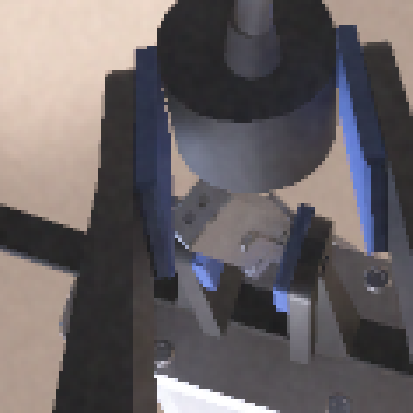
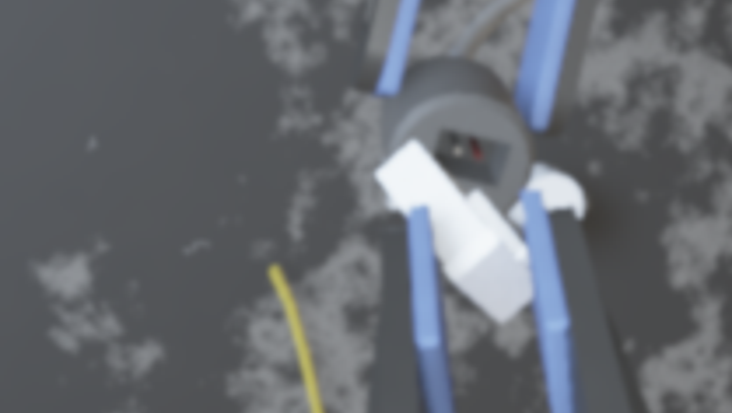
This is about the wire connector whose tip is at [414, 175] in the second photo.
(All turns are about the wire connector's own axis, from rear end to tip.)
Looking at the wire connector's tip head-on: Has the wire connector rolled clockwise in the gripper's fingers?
yes
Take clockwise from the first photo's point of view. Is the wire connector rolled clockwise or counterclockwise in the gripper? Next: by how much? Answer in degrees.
clockwise, 26°
